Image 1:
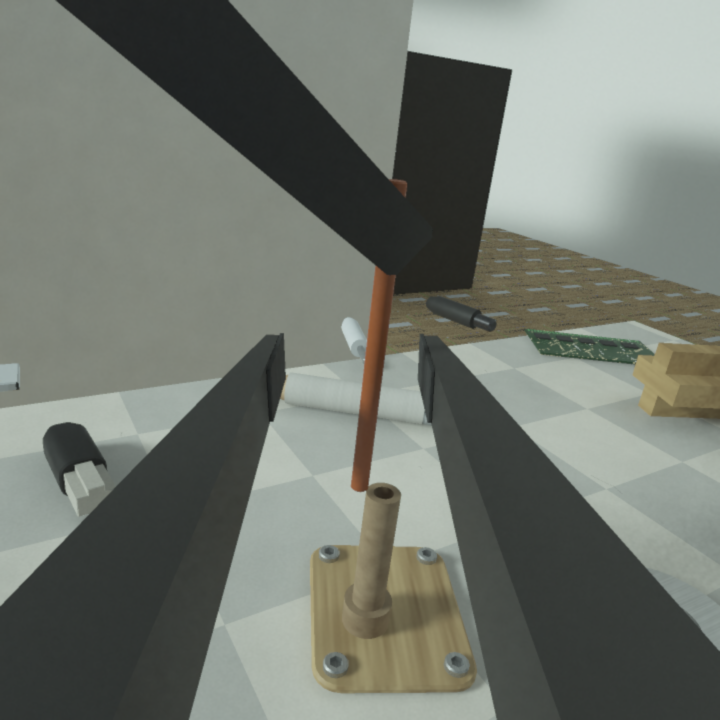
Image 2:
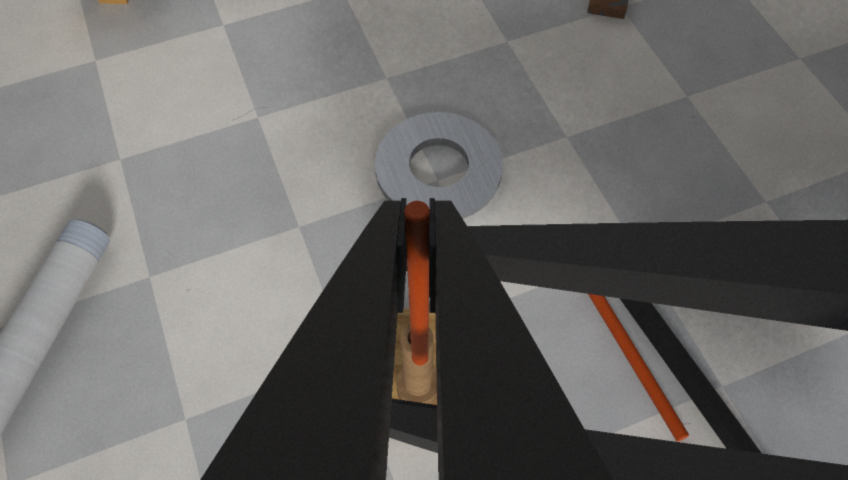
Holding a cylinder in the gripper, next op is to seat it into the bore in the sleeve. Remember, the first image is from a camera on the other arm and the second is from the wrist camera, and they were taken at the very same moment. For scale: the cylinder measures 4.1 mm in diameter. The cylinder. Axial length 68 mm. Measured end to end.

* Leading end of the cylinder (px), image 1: [359, 487]
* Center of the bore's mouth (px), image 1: [383, 492]
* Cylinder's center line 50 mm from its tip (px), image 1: [384, 274]
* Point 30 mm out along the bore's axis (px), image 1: [400, 376]
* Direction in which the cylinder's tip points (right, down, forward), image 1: [-0.10, 0.91, 0.40]
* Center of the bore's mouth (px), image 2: [417, 337]
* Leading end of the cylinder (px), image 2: [420, 357]
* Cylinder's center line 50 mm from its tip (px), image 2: [418, 260]
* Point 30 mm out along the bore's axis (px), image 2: [415, 283]
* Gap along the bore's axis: 2.0 mm
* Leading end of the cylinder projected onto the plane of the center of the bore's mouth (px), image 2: [420, 360]
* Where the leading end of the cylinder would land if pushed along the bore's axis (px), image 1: [358, 495]

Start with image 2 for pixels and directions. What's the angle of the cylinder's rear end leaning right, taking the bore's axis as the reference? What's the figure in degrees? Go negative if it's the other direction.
0

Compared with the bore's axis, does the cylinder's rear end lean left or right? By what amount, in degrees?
0°

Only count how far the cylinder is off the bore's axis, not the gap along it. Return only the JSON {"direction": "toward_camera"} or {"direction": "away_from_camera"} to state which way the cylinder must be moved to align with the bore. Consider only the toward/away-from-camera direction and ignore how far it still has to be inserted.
{"direction": "away_from_camera"}

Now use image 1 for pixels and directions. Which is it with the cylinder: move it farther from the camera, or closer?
Move it farther from the camera, 2.3 mm.

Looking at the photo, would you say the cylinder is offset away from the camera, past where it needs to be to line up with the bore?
No
